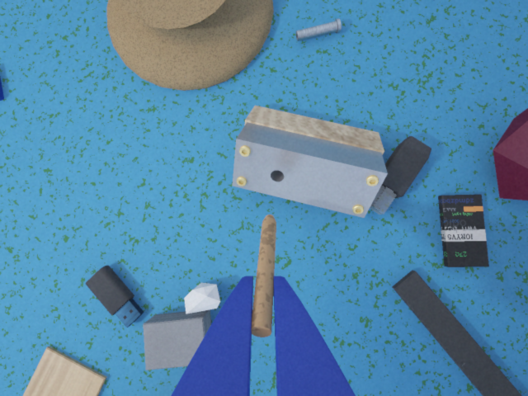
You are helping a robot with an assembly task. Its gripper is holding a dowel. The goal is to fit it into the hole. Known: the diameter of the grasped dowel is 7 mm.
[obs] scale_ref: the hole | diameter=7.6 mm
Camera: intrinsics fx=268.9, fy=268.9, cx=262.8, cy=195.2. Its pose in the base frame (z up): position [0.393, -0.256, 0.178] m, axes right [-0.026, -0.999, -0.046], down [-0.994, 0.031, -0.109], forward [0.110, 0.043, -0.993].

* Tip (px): (269, 217)
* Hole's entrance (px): (277, 176)
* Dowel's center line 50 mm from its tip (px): (262, 309)
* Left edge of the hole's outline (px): (270, 174)
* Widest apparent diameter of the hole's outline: 14 px
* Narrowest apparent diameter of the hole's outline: 11 px
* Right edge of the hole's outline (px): (283, 178)
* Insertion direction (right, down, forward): [0.20, -0.60, 0.77]
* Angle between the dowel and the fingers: 5°
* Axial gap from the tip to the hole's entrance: 24 mm
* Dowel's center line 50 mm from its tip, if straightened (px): (244, 310)
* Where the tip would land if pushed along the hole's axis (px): (277, 189)
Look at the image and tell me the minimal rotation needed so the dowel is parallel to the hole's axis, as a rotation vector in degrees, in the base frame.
[-6, -2, -5]
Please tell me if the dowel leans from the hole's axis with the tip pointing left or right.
Left
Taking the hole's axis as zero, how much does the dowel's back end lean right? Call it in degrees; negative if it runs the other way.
7
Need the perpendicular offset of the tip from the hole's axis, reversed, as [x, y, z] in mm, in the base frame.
[6.8, 0.0, 6.4]
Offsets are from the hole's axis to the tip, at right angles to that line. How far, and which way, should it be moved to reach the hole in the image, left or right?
2 mm left
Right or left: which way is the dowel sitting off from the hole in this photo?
right
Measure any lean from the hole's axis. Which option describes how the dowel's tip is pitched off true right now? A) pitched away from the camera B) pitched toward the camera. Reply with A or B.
A
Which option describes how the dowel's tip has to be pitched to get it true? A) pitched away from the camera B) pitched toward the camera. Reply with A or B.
B
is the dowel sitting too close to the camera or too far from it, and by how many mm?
too far from the camera, 9 mm
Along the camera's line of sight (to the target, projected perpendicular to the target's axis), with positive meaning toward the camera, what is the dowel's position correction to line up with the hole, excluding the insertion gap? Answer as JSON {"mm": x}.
{"mm": 9}
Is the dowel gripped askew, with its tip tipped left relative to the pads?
No
